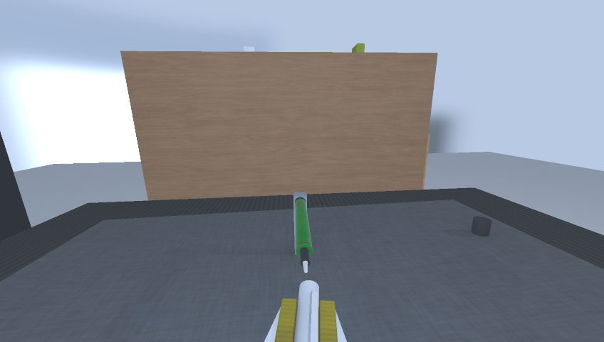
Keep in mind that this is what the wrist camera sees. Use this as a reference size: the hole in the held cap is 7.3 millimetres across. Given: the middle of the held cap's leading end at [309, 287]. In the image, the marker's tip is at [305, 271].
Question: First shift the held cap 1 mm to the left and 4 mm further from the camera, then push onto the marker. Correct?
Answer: Not yet. That move goes the wrong way. Swing the held cap's rear end 7 degrees to the right and 5 degrees nearer to the camera, pivoting on its leading end. Shift the held cap 1 mm to the left and 4 mm nearer to the camera. Then push it straight on.
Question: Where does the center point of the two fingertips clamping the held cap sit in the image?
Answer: [308, 307]
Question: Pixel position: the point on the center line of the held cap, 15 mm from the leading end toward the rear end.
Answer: [308, 312]
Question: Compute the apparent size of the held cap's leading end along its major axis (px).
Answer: 20
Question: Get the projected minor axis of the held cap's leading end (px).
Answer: 15
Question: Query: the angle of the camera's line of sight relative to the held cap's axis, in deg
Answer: 46
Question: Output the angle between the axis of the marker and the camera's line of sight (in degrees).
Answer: 38
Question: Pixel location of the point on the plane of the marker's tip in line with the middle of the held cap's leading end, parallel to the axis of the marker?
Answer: [308, 276]
